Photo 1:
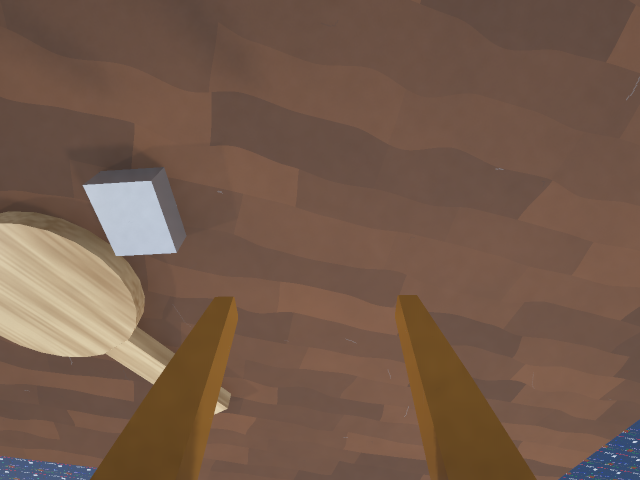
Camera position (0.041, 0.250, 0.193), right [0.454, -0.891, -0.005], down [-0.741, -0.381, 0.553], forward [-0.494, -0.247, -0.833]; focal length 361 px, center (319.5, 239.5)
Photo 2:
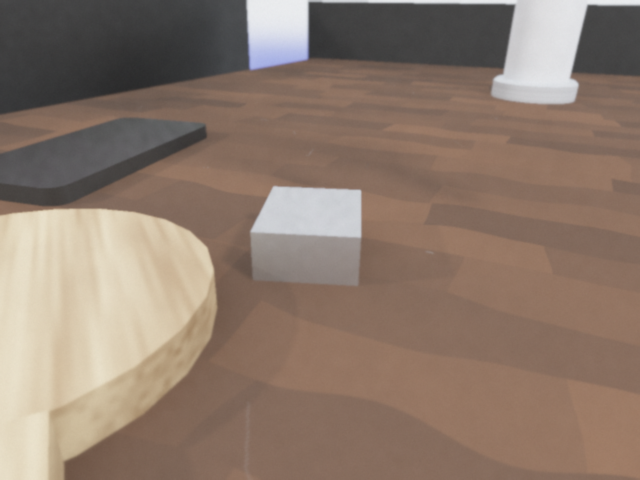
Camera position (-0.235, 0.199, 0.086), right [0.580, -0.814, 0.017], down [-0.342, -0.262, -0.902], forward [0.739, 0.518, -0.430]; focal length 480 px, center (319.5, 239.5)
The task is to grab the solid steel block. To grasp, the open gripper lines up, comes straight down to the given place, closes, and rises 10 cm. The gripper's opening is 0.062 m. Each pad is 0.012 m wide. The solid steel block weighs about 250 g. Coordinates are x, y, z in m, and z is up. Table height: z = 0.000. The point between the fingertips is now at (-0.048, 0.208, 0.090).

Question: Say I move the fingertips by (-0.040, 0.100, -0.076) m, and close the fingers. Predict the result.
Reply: It's held firmly, and lifts cleanly.

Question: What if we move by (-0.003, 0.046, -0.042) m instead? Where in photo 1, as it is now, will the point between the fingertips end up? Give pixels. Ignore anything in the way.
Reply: (225, 211)

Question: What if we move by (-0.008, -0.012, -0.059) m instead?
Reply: (331, 245)

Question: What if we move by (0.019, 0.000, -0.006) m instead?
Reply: (339, 261)

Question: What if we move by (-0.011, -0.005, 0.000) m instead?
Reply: (315, 327)

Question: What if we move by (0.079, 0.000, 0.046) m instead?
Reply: (516, 193)

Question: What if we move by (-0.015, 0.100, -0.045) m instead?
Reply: (100, 181)

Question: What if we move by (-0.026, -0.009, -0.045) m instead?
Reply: (310, 283)
